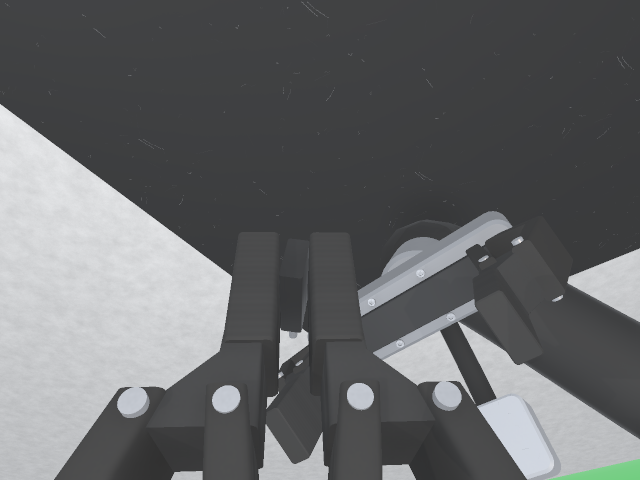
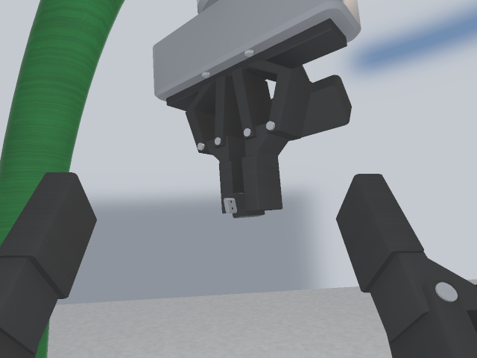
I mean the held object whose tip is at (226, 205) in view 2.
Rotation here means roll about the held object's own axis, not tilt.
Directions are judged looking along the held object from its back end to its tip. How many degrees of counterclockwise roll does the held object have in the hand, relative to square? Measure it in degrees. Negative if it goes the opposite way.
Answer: -9.6
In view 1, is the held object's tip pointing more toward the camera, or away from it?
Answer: away
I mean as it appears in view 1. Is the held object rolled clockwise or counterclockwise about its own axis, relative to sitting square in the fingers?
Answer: clockwise
